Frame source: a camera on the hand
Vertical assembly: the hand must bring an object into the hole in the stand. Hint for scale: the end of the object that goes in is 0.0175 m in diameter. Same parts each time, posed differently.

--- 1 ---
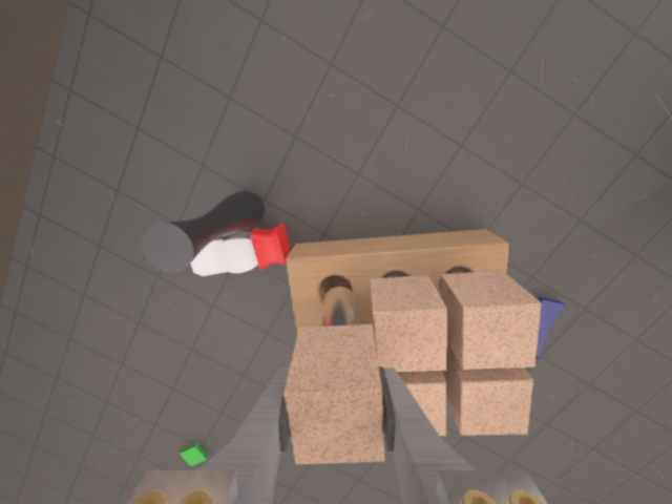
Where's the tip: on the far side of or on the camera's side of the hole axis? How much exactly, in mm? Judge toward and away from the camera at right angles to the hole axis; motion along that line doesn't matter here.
Far side, 0.7 mm
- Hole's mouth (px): (335, 291)
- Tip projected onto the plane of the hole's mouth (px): (340, 293)
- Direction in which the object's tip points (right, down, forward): [0.02, -0.34, 0.94]

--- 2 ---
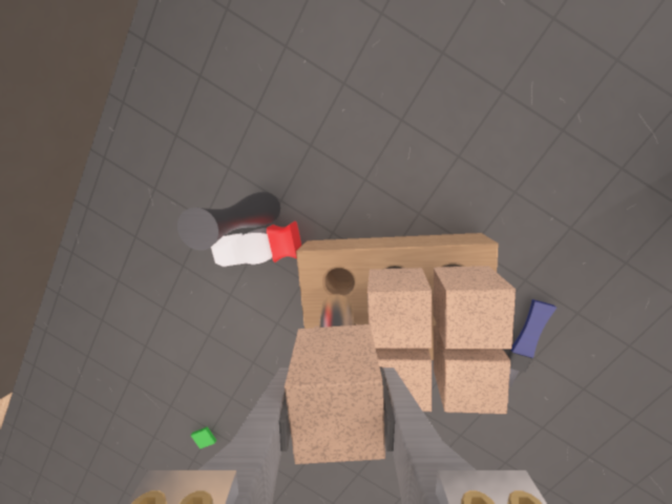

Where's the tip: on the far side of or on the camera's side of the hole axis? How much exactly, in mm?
Far side, 3.9 mm
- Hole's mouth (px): (339, 282)
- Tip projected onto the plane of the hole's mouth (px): (342, 289)
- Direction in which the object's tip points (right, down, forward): [0.00, -0.26, 0.97]

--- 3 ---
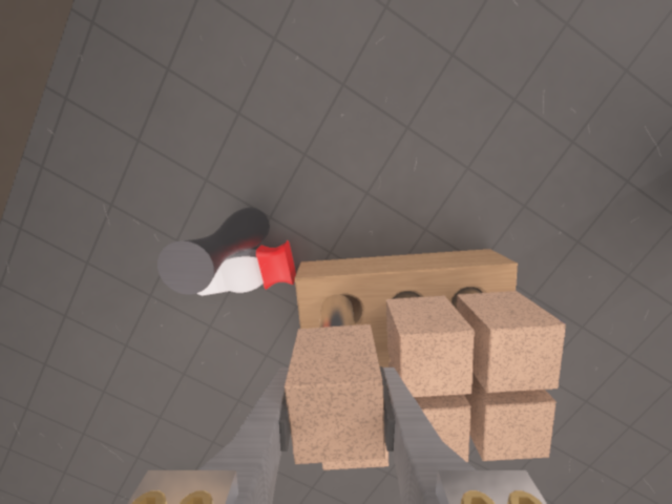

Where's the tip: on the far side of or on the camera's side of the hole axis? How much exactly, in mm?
Camera's side, 3.0 mm
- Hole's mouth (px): (345, 311)
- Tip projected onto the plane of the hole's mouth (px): (336, 307)
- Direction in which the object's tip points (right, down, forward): [0.00, -0.26, 0.97]

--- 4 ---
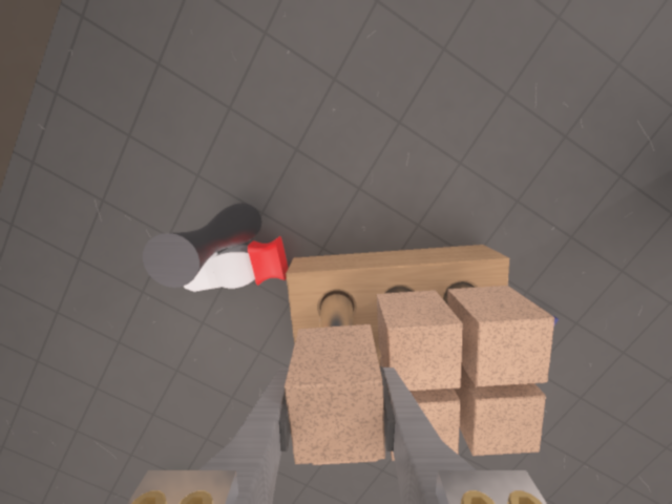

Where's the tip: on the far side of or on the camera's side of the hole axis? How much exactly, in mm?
0.0 mm
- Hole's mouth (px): (336, 307)
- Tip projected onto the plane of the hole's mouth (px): (336, 307)
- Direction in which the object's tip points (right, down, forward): [0.00, -0.26, 0.97]

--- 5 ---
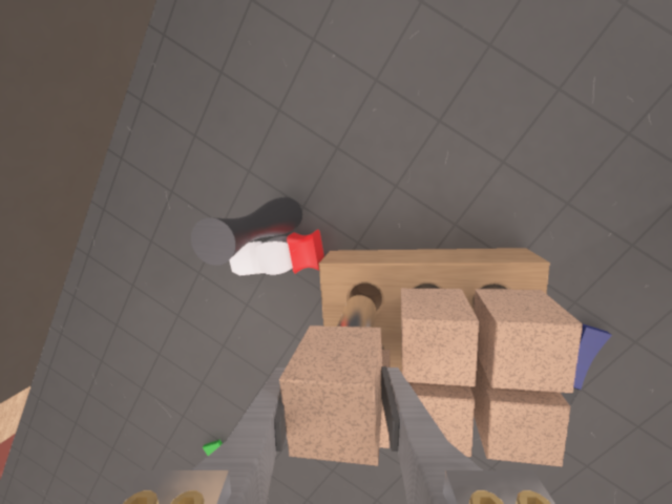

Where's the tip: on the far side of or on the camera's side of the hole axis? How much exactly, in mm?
Far side, 2.1 mm
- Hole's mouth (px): (365, 299)
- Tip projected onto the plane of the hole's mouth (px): (362, 302)
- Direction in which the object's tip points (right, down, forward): [0.19, -0.25, 0.95]

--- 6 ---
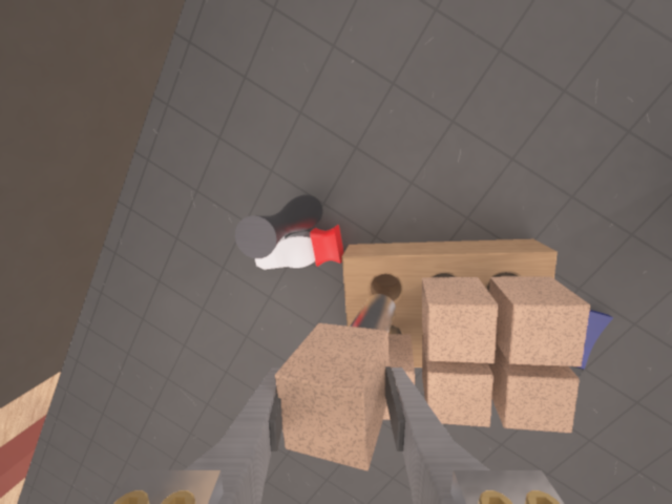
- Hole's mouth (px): (385, 289)
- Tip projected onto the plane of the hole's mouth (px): (382, 288)
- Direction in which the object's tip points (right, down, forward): [0.34, -0.27, 0.90]

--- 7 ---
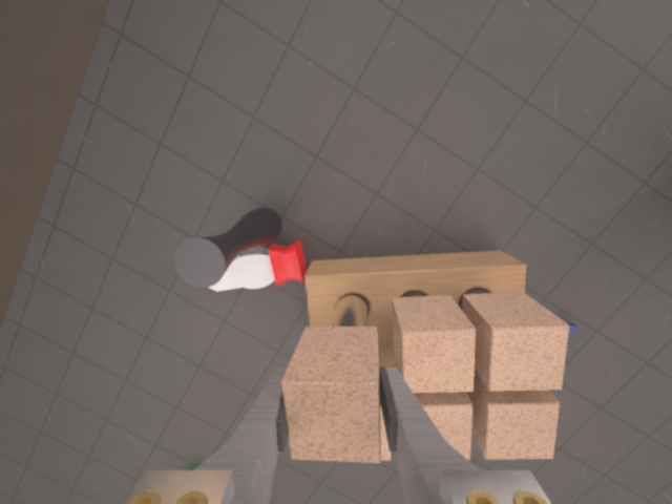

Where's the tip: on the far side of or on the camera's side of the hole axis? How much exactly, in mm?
Camera's side, 2.9 mm
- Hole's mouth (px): (353, 309)
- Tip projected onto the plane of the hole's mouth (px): (351, 305)
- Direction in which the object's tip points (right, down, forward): [0.11, -0.25, 0.96]

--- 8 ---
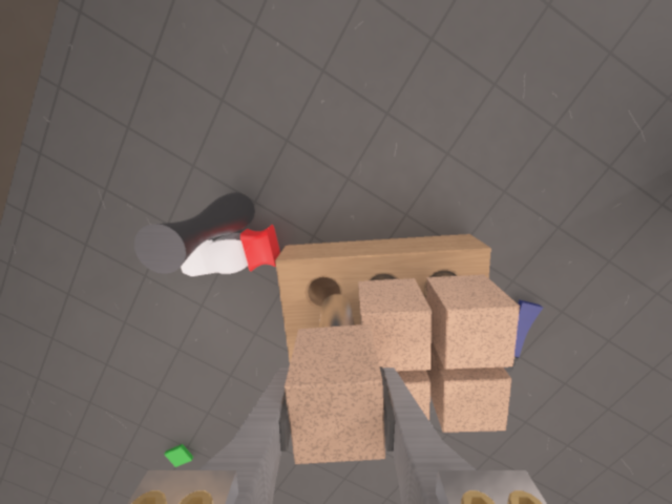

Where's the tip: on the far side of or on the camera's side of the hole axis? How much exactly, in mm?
Far side, 2.7 mm
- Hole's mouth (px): (324, 293)
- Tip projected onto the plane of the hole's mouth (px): (337, 299)
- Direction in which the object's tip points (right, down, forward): [0.00, -0.26, 0.97]
